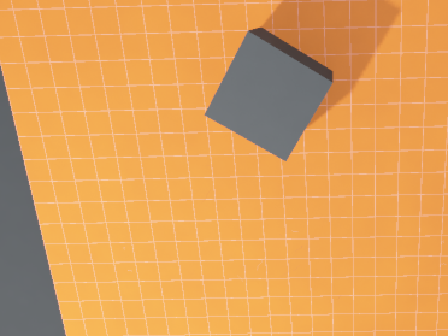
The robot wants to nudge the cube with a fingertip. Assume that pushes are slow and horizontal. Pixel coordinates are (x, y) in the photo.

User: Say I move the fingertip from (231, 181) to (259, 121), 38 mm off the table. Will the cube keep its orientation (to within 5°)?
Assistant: Yes
